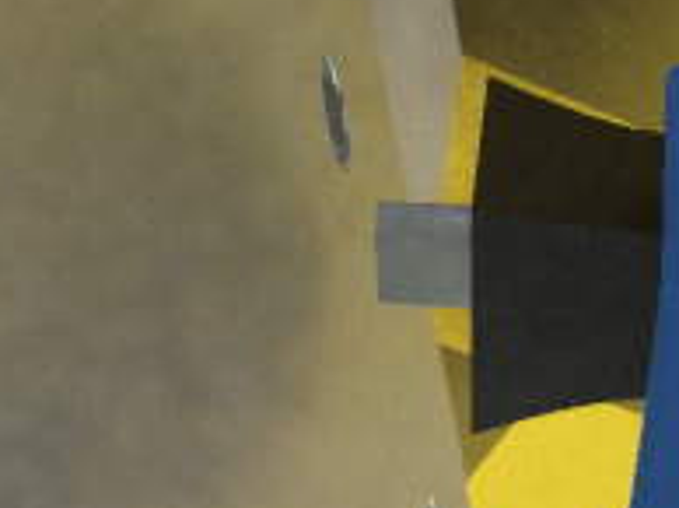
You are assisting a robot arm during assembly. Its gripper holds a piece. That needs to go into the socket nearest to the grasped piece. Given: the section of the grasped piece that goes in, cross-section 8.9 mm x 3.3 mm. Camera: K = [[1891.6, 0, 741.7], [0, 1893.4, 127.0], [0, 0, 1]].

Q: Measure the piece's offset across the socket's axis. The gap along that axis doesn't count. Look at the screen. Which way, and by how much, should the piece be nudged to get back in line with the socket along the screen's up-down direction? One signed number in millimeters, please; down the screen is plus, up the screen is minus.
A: -9.1 mm

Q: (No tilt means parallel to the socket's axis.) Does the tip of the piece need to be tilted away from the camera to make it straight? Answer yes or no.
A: yes

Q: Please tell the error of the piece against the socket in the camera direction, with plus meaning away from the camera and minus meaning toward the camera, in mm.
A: -2.3 mm

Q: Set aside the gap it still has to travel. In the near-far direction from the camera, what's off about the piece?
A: It's too near the camera.

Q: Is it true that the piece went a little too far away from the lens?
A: No

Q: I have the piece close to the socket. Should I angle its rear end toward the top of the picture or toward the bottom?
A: Top
